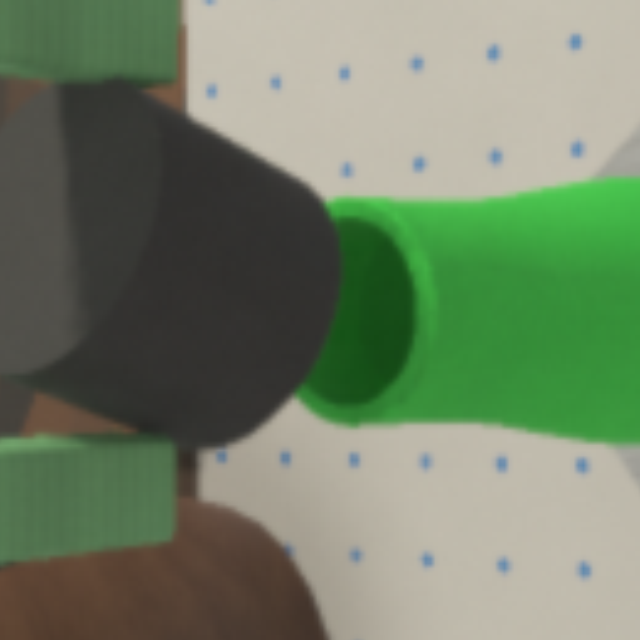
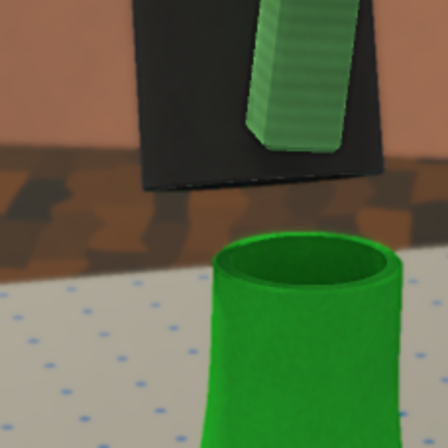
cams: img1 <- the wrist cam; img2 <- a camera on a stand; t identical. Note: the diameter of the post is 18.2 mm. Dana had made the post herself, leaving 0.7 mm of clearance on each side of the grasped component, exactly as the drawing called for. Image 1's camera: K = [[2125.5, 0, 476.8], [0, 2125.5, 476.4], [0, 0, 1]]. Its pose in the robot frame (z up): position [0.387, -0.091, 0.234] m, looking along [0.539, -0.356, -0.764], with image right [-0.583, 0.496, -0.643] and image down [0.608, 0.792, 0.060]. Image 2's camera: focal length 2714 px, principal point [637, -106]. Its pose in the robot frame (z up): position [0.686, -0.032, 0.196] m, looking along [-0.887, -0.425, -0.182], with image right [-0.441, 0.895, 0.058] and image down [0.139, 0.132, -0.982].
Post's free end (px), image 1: [346, 312]
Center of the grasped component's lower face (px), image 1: [232, 310]
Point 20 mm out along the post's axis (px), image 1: [152, 312]
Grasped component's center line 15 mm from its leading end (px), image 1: [87, 241]
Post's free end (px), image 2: [308, 259]
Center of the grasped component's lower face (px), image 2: [264, 183]
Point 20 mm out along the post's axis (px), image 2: [316, 56]
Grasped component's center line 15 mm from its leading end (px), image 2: [254, 24]
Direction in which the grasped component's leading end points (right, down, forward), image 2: [0.08, 0.99, -0.13]
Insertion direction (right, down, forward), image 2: [-0.06, 0.98, 0.18]
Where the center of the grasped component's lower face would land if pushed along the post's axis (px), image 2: [261, 263]
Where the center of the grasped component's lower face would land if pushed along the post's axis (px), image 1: [304, 310]
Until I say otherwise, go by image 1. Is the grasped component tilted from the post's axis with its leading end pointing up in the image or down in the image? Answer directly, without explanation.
Down
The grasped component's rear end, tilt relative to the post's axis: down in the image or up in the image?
Up
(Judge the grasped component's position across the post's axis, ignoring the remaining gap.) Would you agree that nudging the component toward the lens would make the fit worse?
No
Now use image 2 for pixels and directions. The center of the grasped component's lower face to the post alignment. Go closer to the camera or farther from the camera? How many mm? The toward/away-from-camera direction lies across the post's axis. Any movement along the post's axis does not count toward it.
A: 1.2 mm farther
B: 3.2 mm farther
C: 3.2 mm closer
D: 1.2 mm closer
A
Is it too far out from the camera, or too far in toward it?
Too far in toward the camera, 1.2 mm.
